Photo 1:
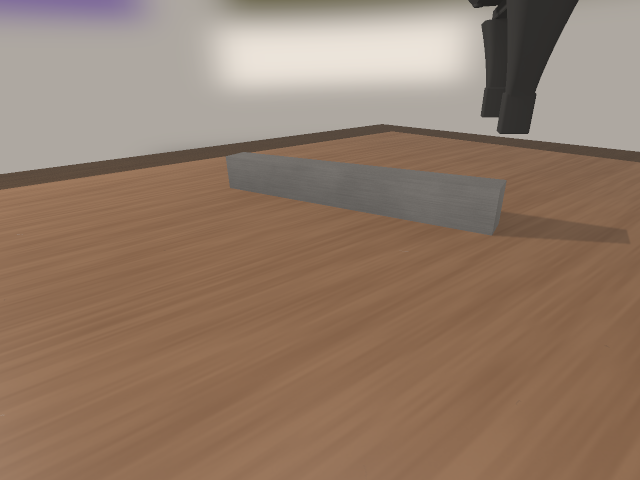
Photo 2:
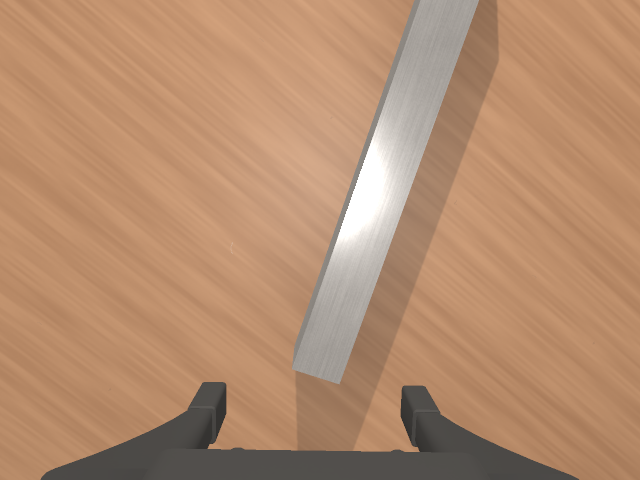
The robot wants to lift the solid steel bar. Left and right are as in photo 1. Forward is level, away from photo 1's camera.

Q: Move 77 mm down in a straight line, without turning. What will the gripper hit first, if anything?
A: The table
